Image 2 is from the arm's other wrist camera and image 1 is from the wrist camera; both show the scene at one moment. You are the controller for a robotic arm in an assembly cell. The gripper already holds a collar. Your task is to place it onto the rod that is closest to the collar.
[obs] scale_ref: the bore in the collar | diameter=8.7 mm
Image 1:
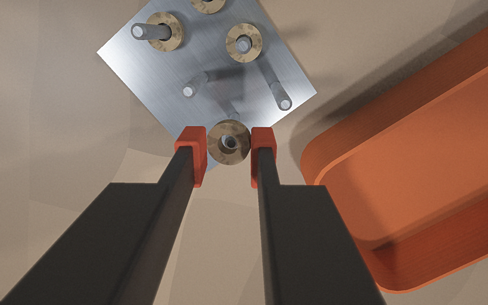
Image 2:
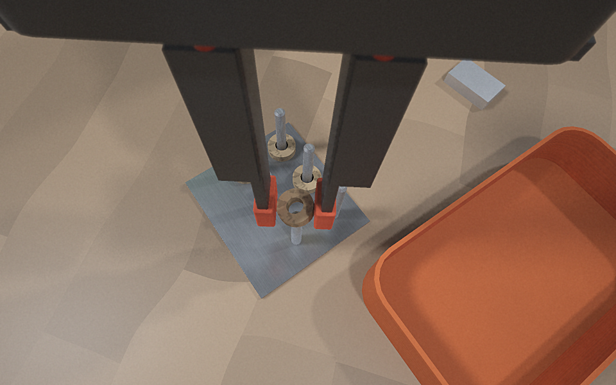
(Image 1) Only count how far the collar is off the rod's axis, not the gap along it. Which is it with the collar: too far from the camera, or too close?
Too close to the camera, 3 mm.
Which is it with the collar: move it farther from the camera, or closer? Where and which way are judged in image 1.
Move it farther from the camera, 3 mm.
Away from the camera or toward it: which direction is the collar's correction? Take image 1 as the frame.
Away from the camera.
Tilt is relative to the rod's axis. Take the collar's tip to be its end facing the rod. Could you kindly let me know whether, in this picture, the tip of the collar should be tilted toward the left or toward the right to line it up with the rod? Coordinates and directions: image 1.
The tip should be tilted toward the left.
